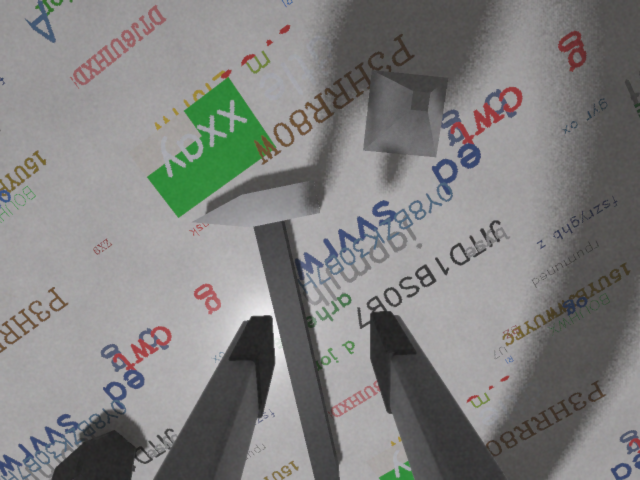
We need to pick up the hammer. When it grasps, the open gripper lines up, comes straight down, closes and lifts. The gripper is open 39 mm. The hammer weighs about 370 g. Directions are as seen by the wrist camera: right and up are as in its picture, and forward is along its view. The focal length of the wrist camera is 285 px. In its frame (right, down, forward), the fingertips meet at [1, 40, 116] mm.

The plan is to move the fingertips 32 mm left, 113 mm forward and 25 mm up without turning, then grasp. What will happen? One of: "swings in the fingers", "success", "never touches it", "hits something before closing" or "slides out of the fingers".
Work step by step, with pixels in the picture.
Open fingertips: [256, 259] and [305, 257]
Their height above the table: 4 mm
Way in: clear.
The fingers overlap it by 14 mm from their tips.
Width at the pads: 24 mm
Once gripped, the pads press on it head-on.
Weight: about 370 g
Center of mass: [274, 231], 23 mm horizontally from the middle of where it's gripped
The pads can hold that.
Answer: success
